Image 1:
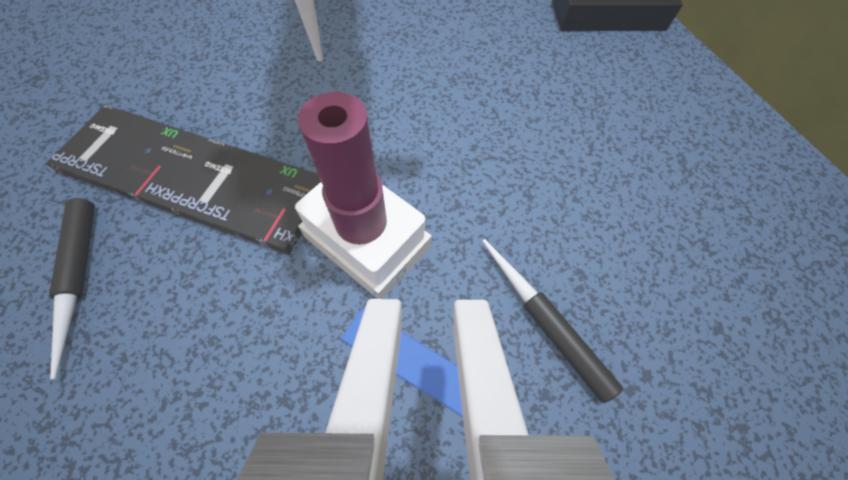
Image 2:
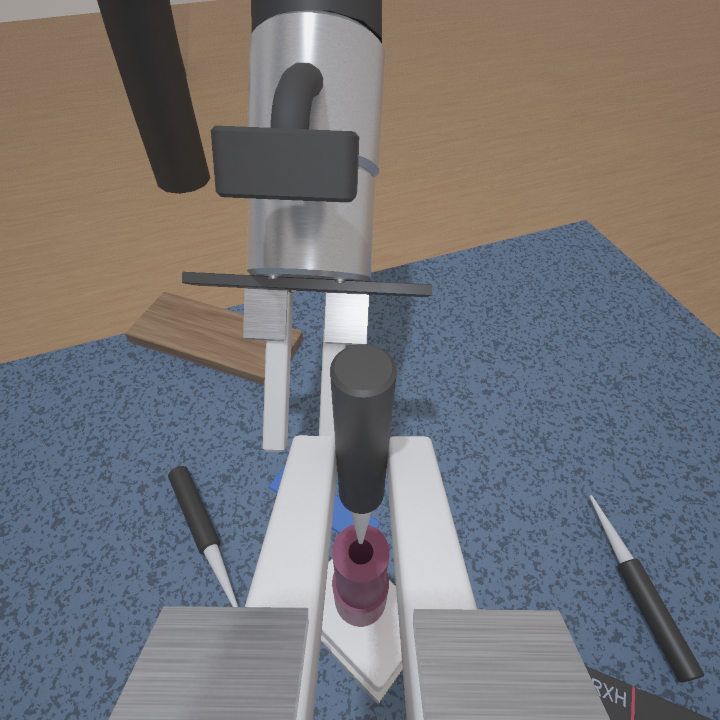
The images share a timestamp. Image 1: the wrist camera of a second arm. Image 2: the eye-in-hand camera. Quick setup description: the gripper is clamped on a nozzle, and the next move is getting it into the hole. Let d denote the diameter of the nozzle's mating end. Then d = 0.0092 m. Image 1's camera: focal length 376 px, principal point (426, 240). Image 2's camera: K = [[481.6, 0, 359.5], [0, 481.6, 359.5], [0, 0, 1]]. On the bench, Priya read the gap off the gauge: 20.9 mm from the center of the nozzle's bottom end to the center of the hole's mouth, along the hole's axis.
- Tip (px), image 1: (320, 59)
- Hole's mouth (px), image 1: (332, 116)
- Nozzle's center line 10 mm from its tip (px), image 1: (311, 28)
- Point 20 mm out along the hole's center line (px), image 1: (319, 68)
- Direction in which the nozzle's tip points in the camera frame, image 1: [-0.02, 0.45, 0.89]
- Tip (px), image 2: (360, 541)
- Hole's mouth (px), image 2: (360, 551)
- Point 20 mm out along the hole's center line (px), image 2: (361, 534)
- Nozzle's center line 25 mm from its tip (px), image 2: (361, 517)
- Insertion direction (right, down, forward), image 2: [0.00, 0.63, 0.77]
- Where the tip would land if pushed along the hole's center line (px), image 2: (360, 558)
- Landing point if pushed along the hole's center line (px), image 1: (333, 110)

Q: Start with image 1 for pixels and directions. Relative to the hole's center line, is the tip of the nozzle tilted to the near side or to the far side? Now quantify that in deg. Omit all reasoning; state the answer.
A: 1 degree to the near side

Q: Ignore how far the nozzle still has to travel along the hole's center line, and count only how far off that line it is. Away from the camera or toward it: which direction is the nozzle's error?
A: Away from the camera.

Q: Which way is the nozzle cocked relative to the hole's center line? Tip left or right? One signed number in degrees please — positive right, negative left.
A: 0

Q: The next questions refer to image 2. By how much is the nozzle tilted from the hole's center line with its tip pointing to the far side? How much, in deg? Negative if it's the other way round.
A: 0

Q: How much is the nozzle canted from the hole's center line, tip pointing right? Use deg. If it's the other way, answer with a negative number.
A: 0
